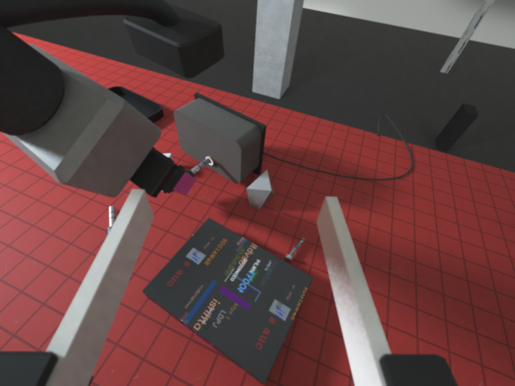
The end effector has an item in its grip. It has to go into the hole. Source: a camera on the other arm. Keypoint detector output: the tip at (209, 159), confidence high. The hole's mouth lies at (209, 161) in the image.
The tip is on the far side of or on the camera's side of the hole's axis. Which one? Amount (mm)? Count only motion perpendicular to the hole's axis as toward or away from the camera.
Unclear from this view: somewhere between 14 mm to the camera's side and 4 mm to the camera's side. I'd look again from closer, or from another side.
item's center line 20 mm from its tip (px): (197, 168)
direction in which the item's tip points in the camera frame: [0.60, -0.58, 0.55]
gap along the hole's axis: 3 mm
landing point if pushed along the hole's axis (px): (210, 158)
